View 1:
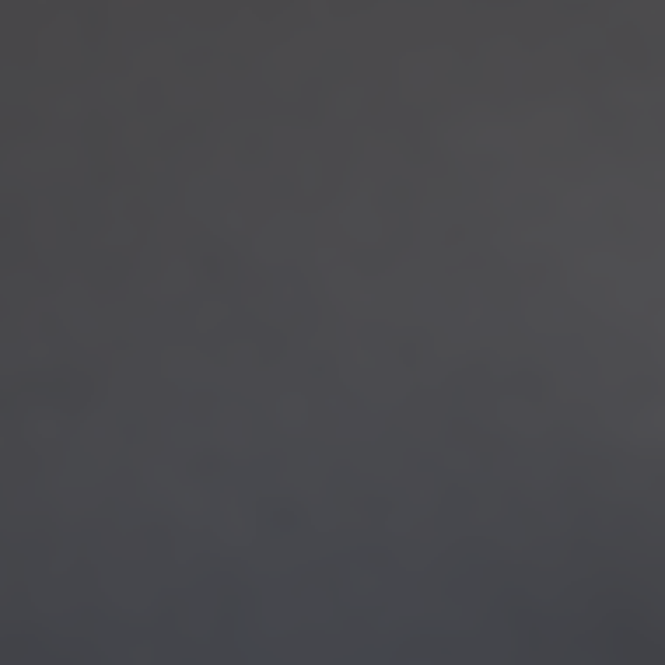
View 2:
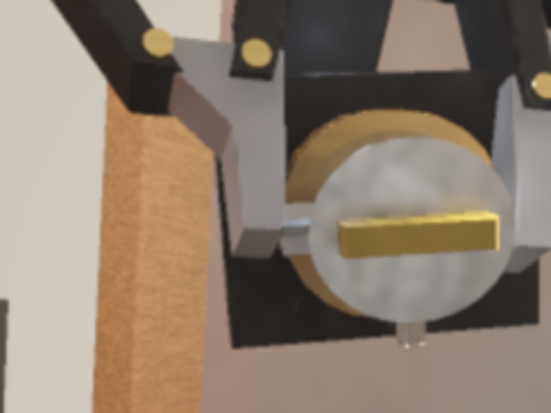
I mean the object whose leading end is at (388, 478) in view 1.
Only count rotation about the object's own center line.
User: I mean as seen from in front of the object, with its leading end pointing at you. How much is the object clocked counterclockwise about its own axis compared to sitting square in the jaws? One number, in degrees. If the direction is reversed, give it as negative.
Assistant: +8
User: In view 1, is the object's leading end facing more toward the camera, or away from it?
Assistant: away
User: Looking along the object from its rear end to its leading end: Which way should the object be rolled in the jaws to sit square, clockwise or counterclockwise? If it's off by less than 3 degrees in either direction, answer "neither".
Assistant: counterclockwise
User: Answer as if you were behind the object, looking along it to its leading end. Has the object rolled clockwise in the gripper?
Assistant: yes
